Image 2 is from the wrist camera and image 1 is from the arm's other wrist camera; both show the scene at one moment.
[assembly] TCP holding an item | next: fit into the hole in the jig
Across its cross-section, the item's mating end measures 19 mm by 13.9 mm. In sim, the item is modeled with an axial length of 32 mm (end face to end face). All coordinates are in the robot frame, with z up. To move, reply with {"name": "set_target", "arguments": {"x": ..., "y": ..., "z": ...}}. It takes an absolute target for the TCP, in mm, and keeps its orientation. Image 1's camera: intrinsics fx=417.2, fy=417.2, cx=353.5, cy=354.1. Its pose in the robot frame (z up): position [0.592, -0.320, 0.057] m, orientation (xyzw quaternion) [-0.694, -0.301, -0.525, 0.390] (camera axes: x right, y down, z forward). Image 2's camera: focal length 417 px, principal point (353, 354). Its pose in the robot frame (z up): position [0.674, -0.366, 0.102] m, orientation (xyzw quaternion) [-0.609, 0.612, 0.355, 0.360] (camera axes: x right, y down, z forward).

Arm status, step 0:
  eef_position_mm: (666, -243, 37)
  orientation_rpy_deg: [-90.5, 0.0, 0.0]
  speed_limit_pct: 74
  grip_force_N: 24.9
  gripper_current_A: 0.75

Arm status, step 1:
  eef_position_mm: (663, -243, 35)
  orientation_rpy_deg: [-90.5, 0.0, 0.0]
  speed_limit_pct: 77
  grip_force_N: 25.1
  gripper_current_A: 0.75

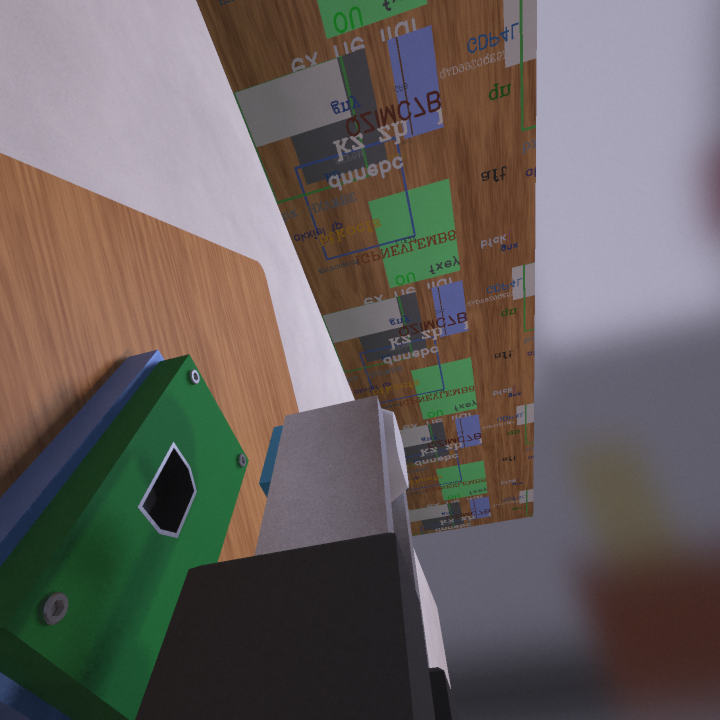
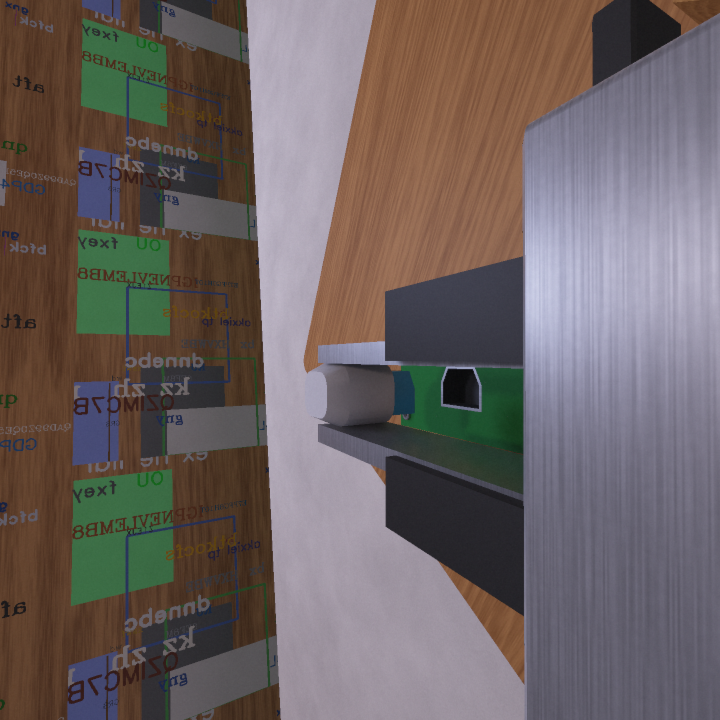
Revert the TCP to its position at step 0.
{"name": "set_target", "arguments": {"x": 666, "y": -243, "z": 37}}
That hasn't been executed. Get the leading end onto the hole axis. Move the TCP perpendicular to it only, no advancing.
{"name": "set_target", "arguments": {"x": 663, "y": -243, "z": 35}}
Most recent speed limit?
77%
